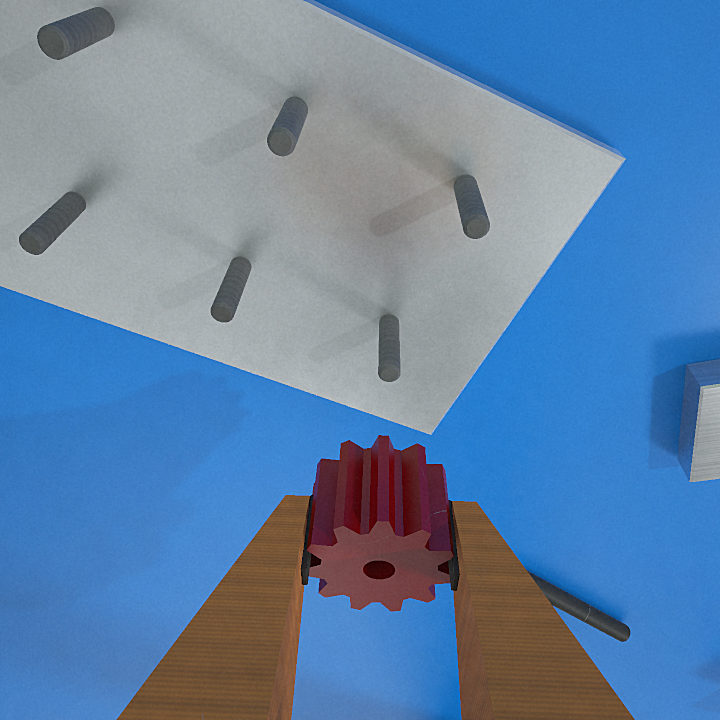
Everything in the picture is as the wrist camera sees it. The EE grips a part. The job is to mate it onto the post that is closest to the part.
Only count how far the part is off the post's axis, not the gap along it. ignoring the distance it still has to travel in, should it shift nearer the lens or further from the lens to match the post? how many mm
nearer the lens, 4.2 mm
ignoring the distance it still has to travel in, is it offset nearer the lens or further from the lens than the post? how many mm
further from the lens, 4.2 mm
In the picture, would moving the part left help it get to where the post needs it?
No
